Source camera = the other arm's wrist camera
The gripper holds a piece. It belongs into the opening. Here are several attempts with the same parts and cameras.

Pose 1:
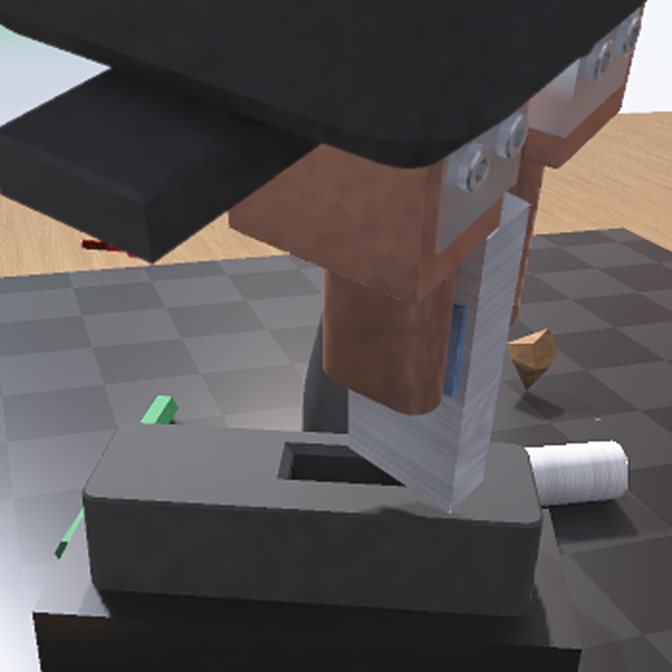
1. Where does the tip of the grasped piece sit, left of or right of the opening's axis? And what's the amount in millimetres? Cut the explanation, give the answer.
11 mm right

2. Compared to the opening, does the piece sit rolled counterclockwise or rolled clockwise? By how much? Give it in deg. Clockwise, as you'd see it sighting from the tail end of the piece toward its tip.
37.6° clockwise
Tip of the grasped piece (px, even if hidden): (414,467)

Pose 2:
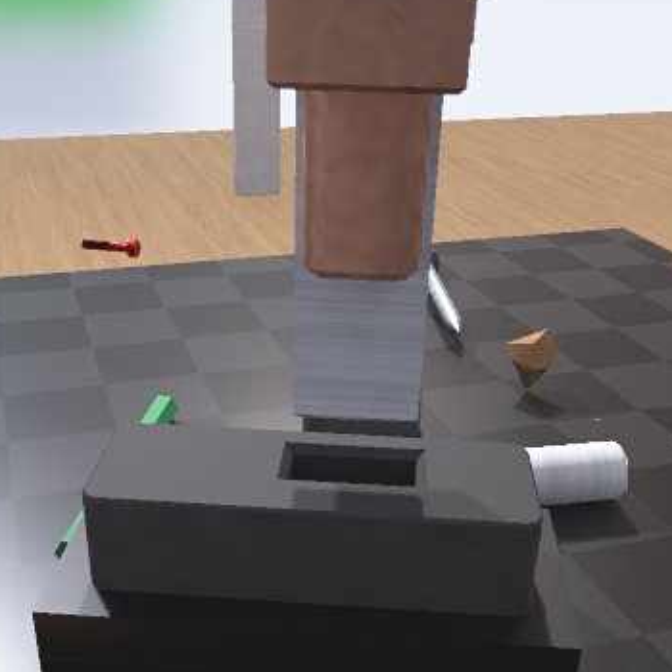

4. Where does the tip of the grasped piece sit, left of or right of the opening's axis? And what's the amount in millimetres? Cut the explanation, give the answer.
0 mm

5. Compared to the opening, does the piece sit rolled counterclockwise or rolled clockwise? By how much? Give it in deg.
0.0°
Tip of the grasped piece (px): (355,410)

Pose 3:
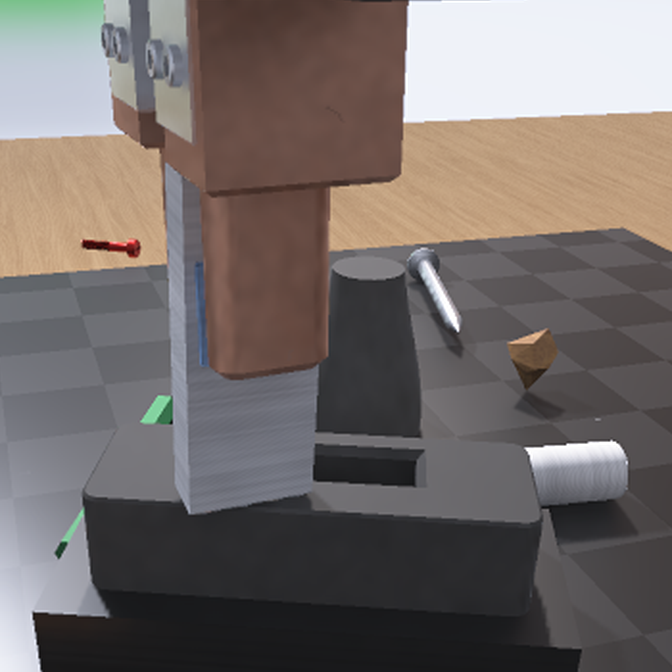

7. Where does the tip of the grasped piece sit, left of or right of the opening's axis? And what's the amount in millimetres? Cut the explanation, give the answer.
19 mm left

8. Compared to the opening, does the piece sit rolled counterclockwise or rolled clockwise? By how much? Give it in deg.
26.6° counterclockwise
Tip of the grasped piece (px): (243,493)

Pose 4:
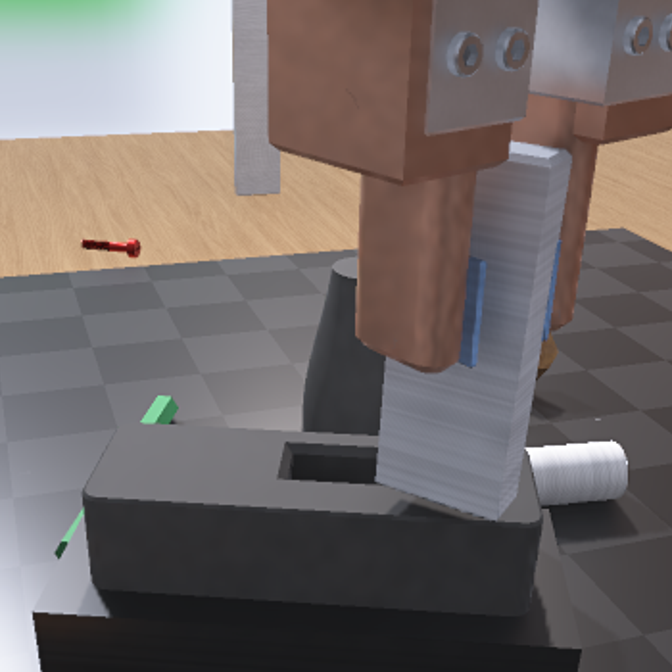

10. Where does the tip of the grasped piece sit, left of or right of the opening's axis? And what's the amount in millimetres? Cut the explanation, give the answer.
16 mm right

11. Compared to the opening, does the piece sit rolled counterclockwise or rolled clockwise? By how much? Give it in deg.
25.9° clockwise
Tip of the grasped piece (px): (444,493)

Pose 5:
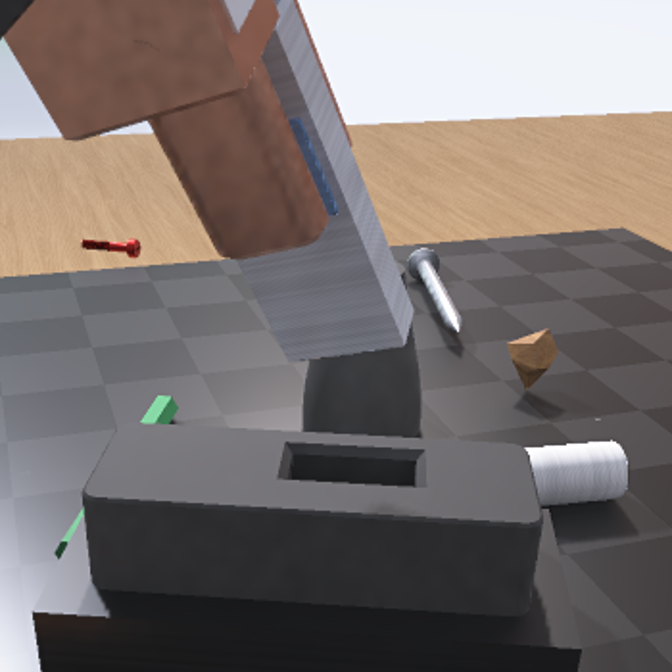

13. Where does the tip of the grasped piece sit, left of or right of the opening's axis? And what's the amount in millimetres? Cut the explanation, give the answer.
1 mm left

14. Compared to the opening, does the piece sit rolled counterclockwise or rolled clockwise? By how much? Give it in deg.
12.2° clockwise
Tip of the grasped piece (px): (352,340)

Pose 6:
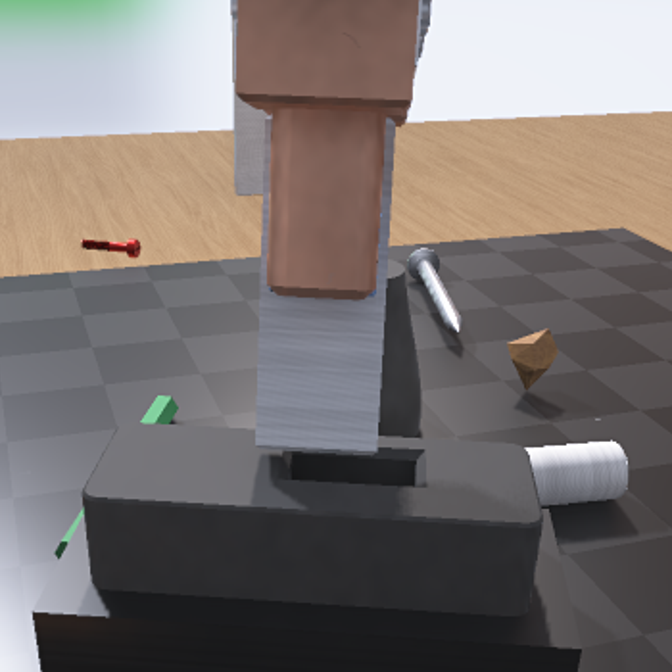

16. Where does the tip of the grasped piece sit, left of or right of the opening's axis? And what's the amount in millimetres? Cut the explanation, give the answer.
7 mm left

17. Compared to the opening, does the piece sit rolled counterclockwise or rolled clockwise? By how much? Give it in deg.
0.0°
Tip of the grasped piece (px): (317,448)

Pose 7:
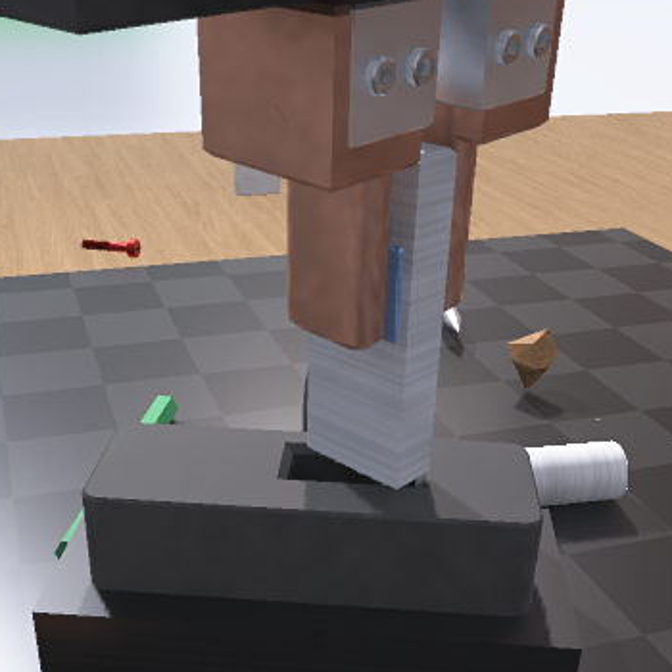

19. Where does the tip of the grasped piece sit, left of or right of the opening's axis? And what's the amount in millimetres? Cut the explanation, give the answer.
2 mm right

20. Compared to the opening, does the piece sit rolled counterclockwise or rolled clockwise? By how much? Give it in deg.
39.5° clockwise
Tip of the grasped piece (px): (366,463)

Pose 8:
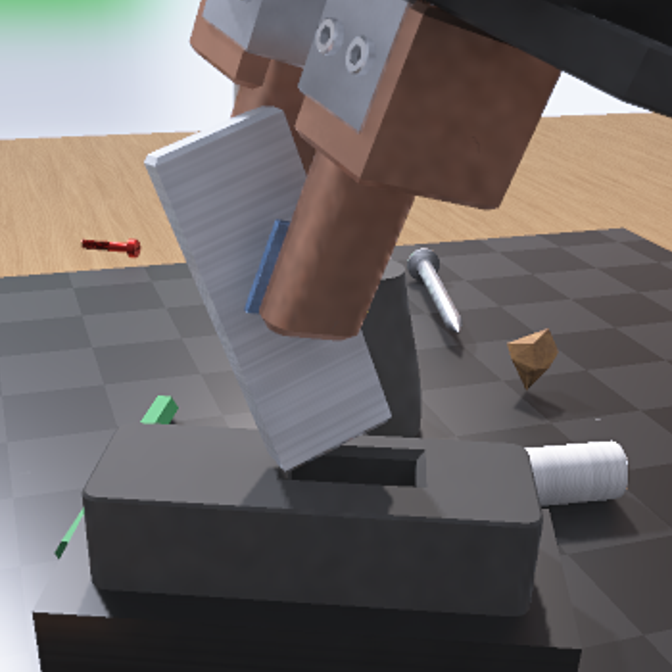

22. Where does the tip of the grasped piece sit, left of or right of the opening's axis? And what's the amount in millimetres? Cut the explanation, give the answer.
4 mm left

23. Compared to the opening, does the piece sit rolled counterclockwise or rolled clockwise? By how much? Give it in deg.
26.1° counterclockwise
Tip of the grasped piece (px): (331,440)
